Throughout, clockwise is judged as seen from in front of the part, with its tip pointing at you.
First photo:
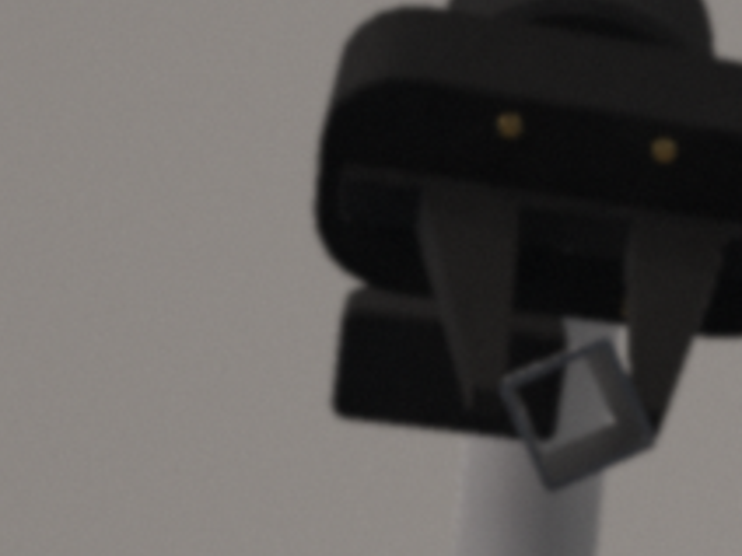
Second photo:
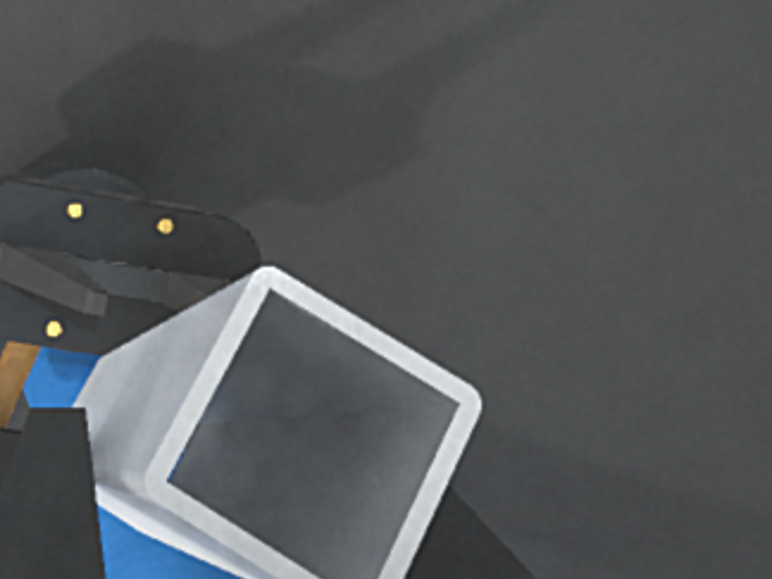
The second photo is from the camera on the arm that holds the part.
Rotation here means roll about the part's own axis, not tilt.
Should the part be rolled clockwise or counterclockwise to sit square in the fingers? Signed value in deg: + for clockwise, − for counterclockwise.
+32
